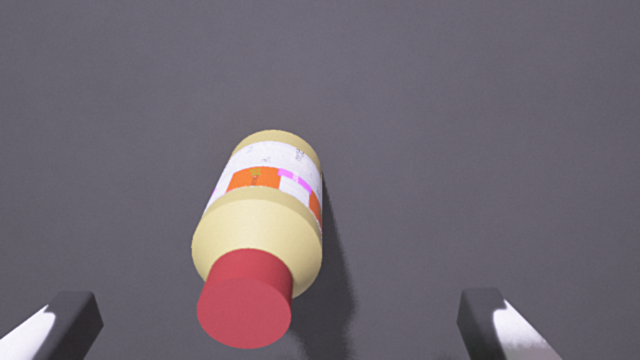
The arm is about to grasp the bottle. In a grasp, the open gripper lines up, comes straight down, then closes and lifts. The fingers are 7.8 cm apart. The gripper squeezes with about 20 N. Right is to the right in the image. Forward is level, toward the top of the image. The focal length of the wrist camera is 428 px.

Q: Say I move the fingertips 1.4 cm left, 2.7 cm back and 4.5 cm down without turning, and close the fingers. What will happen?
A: It's held firmly, and lifts cleanly.

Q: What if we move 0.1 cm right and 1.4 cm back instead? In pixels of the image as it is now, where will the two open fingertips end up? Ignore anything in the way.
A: (118, 353) and (454, 351)
